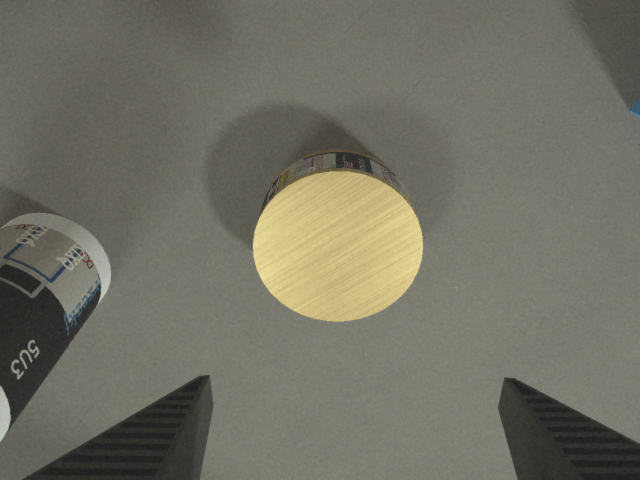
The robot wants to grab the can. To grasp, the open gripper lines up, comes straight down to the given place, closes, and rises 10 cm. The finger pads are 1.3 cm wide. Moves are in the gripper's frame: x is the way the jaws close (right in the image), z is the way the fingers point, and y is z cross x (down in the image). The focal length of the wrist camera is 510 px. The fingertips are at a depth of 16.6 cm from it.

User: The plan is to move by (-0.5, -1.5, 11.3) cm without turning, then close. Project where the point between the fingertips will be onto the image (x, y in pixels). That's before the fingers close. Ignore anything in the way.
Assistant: (335, 210)

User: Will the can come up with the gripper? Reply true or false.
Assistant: true

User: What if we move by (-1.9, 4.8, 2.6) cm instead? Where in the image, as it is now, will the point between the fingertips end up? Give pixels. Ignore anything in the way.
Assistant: (302, 433)

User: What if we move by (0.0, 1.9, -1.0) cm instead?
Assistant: (355, 458)

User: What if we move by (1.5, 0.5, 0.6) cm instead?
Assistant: (397, 390)

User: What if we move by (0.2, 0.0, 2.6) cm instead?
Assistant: (357, 342)

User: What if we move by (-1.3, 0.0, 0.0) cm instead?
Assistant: (316, 391)

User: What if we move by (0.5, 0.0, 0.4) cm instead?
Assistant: (369, 384)

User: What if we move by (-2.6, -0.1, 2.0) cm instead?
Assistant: (279, 350)

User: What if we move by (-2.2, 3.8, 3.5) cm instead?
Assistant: (296, 399)
